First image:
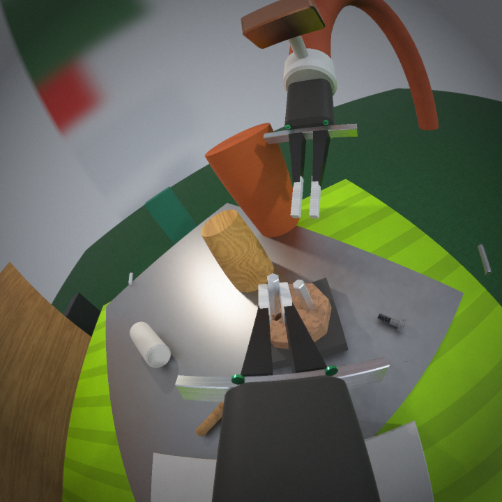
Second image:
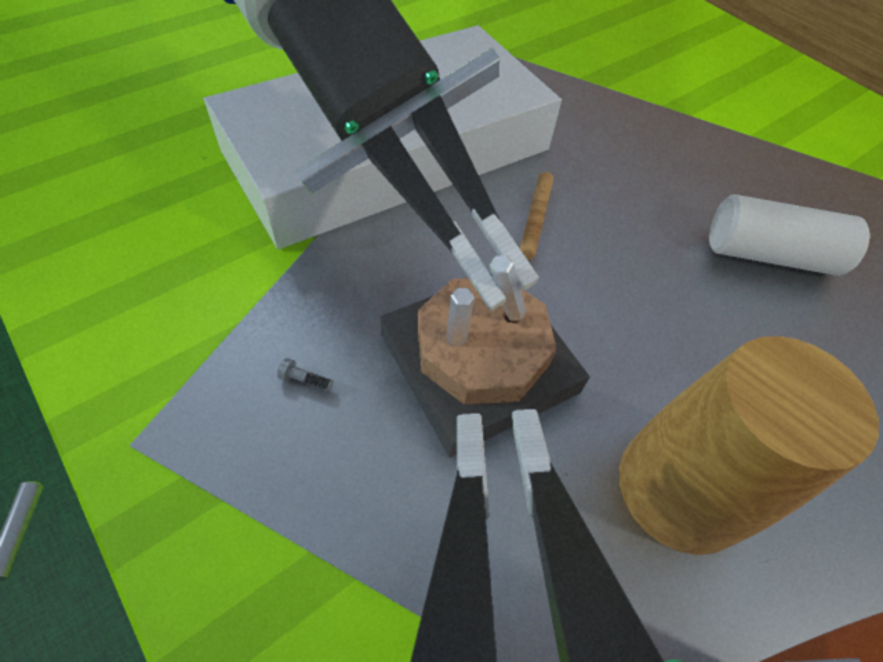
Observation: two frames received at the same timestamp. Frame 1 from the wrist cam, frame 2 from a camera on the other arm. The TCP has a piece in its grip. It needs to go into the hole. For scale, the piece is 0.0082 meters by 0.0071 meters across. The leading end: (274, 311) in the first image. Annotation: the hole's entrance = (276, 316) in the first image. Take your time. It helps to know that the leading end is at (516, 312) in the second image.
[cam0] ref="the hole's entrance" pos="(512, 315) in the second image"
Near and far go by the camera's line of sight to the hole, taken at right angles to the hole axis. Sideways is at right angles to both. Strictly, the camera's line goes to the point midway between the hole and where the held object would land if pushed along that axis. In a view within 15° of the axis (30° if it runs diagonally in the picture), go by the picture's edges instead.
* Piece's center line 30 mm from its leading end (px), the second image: (504, 274)
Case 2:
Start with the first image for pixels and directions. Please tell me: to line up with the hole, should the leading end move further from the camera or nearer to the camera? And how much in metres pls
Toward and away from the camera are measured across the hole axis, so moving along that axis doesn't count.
Nearer, 0.0016 m
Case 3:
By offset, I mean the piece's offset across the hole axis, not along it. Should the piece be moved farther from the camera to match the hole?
No
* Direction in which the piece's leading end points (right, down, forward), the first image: [0.10, 0.77, 0.63]
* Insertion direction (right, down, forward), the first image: [0.44, 0.70, 0.56]
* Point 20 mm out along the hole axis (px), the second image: (520, 284)
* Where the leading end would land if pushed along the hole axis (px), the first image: (276, 314)
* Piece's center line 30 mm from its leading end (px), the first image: (273, 285)
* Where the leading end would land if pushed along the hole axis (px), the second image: (514, 318)
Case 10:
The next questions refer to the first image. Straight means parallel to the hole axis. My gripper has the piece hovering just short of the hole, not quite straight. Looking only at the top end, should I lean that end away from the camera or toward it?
Away from the camera.
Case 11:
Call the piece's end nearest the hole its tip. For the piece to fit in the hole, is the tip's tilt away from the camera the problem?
Yes
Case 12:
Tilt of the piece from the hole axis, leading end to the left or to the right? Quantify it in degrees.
Left, 17.6 degrees
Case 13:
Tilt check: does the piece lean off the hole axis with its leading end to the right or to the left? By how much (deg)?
Left, 17.6 degrees
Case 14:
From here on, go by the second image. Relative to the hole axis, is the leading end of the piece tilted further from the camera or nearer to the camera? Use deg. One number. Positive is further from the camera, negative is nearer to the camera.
13.6
